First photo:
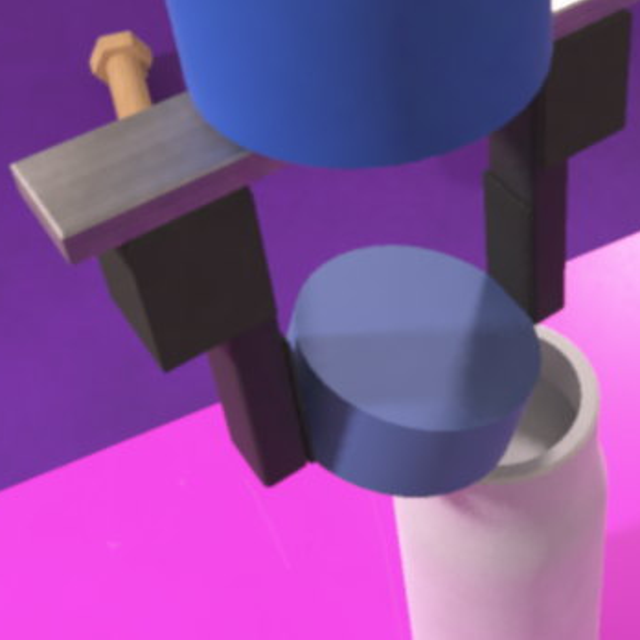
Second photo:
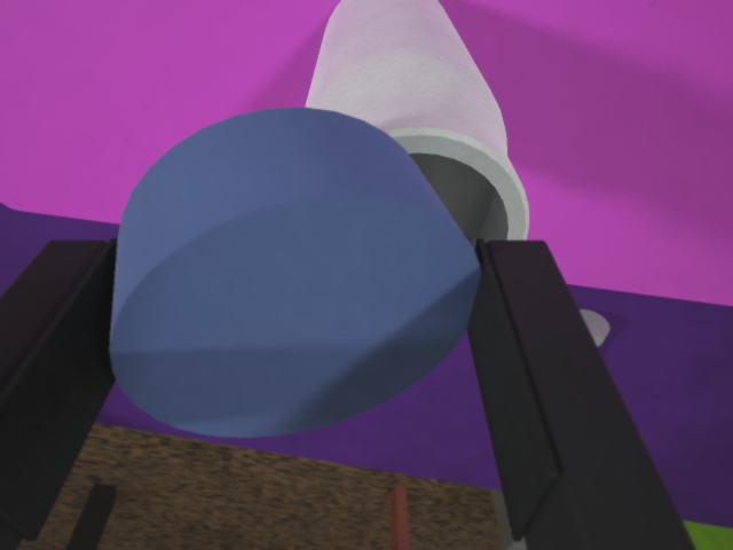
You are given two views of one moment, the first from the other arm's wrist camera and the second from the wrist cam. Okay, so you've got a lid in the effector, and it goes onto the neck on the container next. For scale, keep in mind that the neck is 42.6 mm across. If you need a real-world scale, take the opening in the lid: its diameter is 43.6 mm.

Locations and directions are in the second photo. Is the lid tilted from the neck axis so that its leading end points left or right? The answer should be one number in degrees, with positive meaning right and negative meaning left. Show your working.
Leading end at (288, 250)
10 mm back along its center line: (301, 296)
If it were straight, that would be at (279, 293)
The difference has a component of 21.1 px right
At about 7.0 px/mm, that's 21.1 / 7.0 = 3.0 mm
Its back end leans asin(3.0 / 10) = 17° that way, so its leading end points left
=> -17
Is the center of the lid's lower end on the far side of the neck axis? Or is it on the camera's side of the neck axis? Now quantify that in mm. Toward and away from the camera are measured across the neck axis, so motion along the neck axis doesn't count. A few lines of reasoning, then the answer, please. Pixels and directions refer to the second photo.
The second photo: leading end at (288, 250), neck at (410, 242)
The first photo: leading end at (397, 398), neck at (498, 393)
Let g be the gap along the axis, d the offset away from the second photo's camera, and s the offset to the right in the second photo
s ≈ -20.6 mm
In the second photo it looks -1.2 mm out along the axis: 0.6 g + 0.78 d + 0.16 s = -1.2
In the first photo it looks 0.1 mm out along the axis: 0.61 g - 0.67 d + 0.43 s = 0.1
Solving: g = 9.6 mm, d = -4.7 mm
=> camera's side, 4.7 mm
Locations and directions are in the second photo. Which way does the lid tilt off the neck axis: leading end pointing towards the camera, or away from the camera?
towards
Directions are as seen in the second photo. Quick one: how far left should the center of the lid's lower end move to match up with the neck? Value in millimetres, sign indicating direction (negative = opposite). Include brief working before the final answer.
Leading end at (288, 250), neck at (410, 242)
Gap along the axis ≈ 9.6 mm
Pushed straight on, it lands at (295, 216)
Its miss has a component of 115.9 px left
Scale that way ≈ 5.62 px/mm
Offset = 115.9 / 5.62 = 20.6 mm
=> -20.6
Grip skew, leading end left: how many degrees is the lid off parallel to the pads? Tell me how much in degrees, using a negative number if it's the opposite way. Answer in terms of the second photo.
17
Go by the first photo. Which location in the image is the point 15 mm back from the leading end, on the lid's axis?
(416, 345)
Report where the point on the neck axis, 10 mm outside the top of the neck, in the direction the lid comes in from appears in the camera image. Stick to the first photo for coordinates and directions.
(497, 363)
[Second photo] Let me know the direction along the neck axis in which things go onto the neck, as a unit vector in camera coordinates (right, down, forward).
[0.00, -0.66, 0.76]
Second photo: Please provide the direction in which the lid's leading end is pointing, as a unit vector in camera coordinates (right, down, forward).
[-0.30, -0.70, 0.65]
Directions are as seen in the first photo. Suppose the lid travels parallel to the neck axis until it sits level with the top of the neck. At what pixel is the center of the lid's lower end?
(401, 427)
